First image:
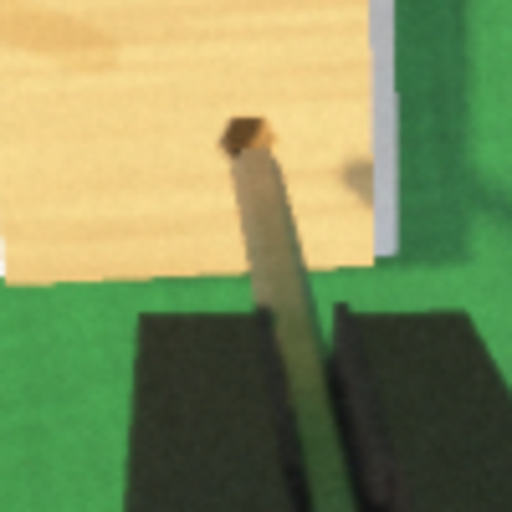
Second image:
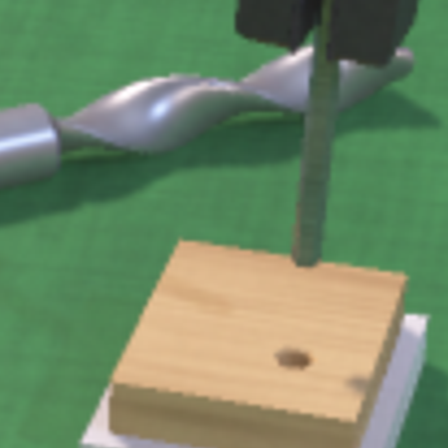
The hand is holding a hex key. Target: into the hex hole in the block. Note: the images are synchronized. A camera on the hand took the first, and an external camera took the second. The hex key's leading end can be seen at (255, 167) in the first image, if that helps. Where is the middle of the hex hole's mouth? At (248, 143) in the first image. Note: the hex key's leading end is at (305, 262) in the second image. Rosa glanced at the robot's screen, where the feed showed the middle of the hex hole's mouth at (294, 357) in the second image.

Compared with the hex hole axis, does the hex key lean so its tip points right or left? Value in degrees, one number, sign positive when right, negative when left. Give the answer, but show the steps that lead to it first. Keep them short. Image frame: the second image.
Tip at (305, 262)
20 mm back along its center line: (321, 114)
If it were straight, that would be at (314, 114)
The difference has a component of 7.1 px right
At about 8.84 px/mm, that's 7.1 / 8.84 = 0.8 mm
Its back end leans asin(0.8 / 20) = 2° that way, so its tip points left
Answer: -2
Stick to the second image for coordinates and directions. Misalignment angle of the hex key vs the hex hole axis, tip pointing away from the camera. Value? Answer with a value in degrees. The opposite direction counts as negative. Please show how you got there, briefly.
Tip at (305, 262)
20 mm back along its center line: (321, 114)
If it were straight, that would be at (314, 114)
The difference has a component of 1.0 px farther from the camera
At about 4.3 px/mm, that's 1.0 / 4.3 = 0.2 mm
Its back end leans asin(0.2 / 20) = 1° that way, so its tip points closer to the camera
Answer: -1
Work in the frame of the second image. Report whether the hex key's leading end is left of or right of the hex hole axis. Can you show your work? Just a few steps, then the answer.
Tip at (305, 262), hex hole at (294, 357)
Gap along the axis ≈ 11.8 mm
Pushed straight in, it lands at (300, 345)
Its miss has a component of 5.5 px right
Scale that way ≈ 8.43 px/mm
Offset = 5.5 / 8.43 = 0.7 mm
Answer: right
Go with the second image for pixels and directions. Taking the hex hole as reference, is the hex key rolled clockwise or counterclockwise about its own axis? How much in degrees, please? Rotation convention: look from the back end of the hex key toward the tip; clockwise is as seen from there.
Hard to tell from this view: probably between 13 degrees clockwise and 16 degrees counterclockwise. I'd look again from closer, or from another side.
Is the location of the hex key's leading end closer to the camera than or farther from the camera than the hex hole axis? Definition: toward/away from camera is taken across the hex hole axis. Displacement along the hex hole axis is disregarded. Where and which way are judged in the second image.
farther
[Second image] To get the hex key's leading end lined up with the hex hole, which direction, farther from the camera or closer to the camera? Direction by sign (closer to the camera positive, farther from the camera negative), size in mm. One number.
+2.7
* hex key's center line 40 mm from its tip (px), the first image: (317, 453)
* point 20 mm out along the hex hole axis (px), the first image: (260, 252)
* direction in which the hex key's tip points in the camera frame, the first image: [0.00, -0.37, 0.93]
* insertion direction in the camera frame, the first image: [0.04, -0.39, 0.92]
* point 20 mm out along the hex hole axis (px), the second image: (302, 214)
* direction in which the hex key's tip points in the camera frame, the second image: [-0.09, 0.84, 0.53]
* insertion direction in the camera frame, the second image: [-0.05, 0.84, 0.54]
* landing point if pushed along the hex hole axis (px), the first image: (248, 108)
